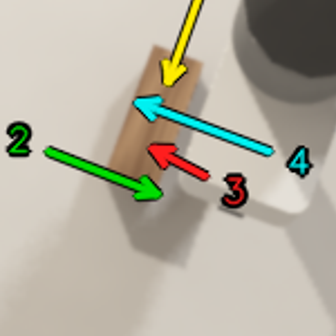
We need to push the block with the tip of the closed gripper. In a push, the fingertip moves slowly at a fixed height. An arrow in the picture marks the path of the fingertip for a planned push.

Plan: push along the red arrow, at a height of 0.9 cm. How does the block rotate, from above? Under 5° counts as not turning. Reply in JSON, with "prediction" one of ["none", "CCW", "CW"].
{"prediction": "CW"}
